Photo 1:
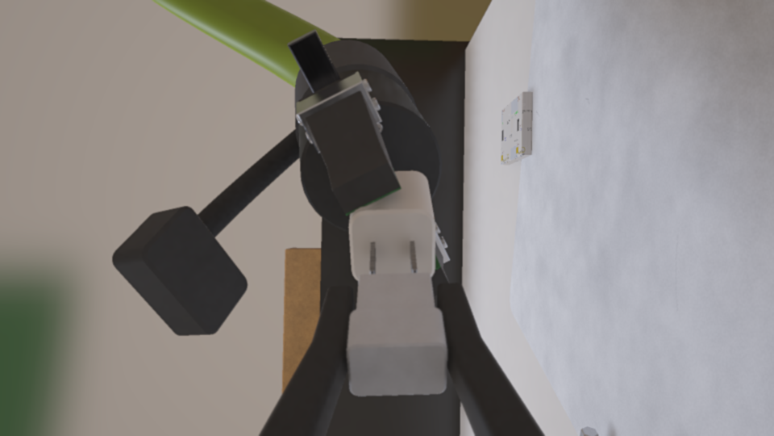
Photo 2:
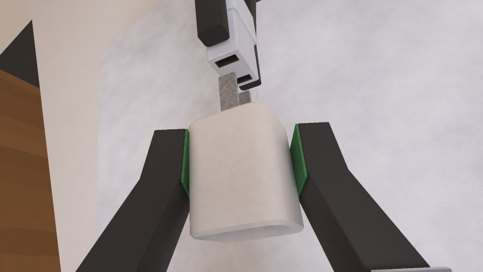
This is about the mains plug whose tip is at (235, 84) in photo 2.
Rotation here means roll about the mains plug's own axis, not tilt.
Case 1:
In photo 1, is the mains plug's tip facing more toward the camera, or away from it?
Toward
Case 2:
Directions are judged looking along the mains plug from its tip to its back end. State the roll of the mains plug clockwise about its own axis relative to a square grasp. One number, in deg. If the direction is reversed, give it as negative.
23
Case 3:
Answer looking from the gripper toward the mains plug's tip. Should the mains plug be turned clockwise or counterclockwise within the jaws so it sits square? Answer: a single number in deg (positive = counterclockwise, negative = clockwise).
-23
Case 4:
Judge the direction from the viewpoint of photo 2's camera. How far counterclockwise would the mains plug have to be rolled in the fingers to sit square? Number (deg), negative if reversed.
-23
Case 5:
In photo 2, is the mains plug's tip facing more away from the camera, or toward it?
Away
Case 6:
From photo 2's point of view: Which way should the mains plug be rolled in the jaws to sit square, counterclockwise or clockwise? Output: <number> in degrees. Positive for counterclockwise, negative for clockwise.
-23
